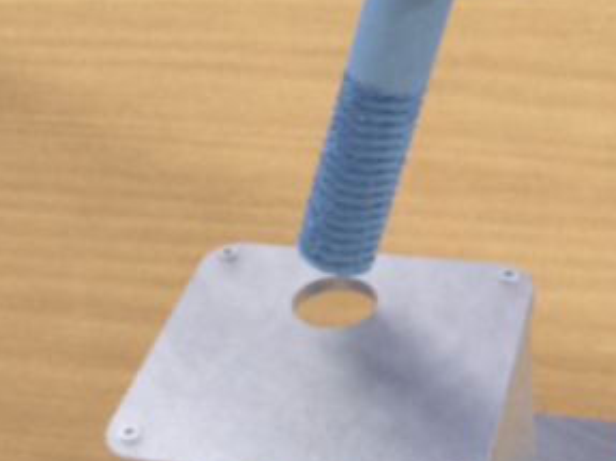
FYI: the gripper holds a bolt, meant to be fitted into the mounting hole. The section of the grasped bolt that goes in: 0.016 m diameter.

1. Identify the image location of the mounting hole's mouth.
(334, 301)
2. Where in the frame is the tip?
(334, 255)
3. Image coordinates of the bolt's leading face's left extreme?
(298, 248)
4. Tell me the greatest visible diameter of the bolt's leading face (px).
75 px
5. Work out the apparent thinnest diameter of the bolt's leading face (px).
38 px
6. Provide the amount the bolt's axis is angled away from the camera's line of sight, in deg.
59°
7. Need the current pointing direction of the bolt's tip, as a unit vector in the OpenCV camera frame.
[-0.22, 0.87, 0.44]
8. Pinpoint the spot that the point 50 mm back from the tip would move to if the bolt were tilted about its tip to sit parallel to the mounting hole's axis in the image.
(309, 25)
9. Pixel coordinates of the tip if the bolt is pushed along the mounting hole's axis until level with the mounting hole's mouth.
(339, 299)
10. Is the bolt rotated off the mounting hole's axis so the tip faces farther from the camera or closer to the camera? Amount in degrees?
Closer, 1°
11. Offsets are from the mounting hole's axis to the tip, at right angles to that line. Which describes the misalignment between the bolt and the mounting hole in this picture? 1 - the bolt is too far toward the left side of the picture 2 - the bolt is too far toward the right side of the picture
2
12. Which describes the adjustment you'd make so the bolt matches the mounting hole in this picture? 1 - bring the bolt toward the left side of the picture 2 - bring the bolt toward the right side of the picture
1
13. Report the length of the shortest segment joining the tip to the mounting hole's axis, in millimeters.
1.1 mm
